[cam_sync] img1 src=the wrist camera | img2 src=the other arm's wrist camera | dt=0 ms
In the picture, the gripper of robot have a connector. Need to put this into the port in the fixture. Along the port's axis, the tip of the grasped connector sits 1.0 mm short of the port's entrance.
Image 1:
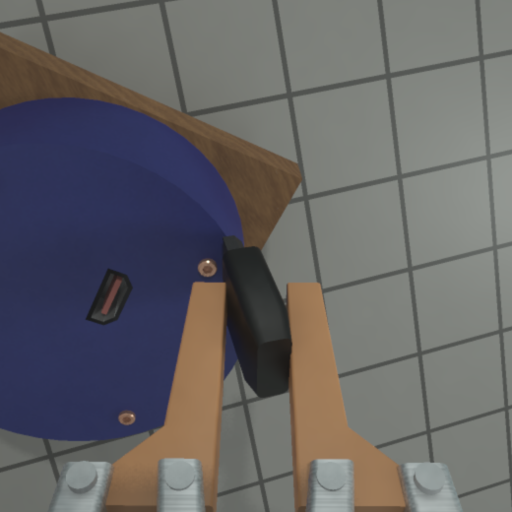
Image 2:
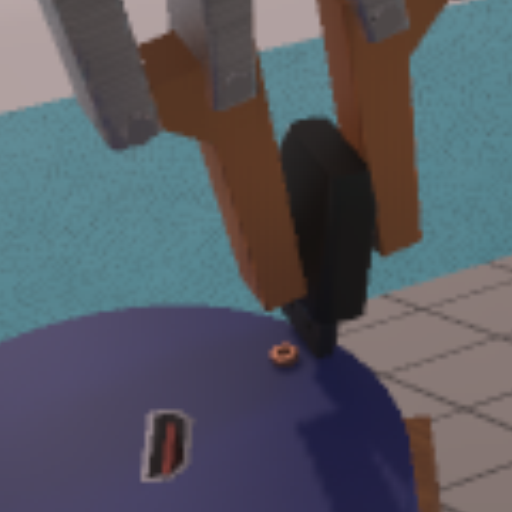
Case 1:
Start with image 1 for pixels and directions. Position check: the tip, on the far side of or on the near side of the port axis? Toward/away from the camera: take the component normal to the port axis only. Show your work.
Image 1: tip at [232, 258], port at [110, 299]
Image 2: tip at [310, 331], port at [167, 444]
Let g be the gap along the axis, d the offset away from image 1's camera, and s the offset to the right in image 1
s ≈ 28.0 mm
In image 1 it looks -14.9 mm out along the axis: 0.61 g + 0.78 d - 0.12 s = -14.9
In image 2 it looks 12.2 mm out along the axis: 0.78 g - 0.63 d + 0.06 s = 12.2
Solving: g = 0.9 mm, d = -15.5 mm
Answer: near side
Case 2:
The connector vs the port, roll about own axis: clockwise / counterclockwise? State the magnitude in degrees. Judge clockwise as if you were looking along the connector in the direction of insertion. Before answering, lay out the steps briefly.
Across its tip, its midline runs from [223, 260] to [241, 257]
Matched to the port, that would run from [223, 256] to [240, 260]
So it's rolled about 27° counterclockwise
Answer: 27 deg counterclockwise
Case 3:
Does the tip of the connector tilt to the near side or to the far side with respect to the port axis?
near side
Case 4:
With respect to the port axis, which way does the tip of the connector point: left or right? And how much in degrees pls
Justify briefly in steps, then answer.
Tip at [232, 258]
30 mm back along its center line: [266, 350]
If it were straight, that would be at [237, 342]
The difference has a component of 31.1 px right
At about 5.03 px/mm, that's 31.1 / 5.03 = 6.2 mm
Its rear end leans asin(6.2 / 30) = 12° that way, so its tip points left
Answer: 12 deg left
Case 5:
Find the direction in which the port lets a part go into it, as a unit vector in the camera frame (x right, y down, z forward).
[-0.07, -0.52, 0.85]
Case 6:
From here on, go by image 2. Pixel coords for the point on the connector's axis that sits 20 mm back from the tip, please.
[320, 229]
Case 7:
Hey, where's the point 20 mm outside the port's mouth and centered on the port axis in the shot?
[142, 342]
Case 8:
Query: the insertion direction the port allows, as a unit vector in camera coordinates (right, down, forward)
[0.15, 0.75, 0.65]
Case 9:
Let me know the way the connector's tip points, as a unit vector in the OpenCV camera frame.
[-0.07, 0.75, 0.66]
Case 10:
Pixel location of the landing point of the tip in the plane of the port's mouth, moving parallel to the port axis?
[311, 336]
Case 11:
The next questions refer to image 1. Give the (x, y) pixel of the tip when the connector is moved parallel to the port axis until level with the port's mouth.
[232, 256]
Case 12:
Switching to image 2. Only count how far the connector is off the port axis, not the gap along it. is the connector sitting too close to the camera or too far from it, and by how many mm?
too far from the camera, 19.4 mm
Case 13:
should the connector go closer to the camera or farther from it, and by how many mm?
closer to the camera, 19.4 mm
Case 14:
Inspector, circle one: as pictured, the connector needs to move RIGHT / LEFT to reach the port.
Left
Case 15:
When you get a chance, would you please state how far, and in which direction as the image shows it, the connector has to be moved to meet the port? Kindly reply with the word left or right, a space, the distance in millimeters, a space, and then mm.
left 25.5 mm
